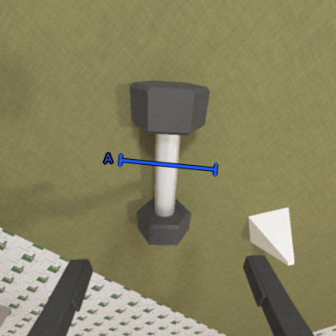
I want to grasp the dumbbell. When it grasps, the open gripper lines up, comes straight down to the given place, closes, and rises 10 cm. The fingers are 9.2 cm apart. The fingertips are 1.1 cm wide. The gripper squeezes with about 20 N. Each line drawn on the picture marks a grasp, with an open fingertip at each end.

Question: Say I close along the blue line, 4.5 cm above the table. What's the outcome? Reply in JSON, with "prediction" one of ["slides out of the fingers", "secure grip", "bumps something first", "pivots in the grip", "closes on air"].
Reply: {"prediction": "closes on air"}
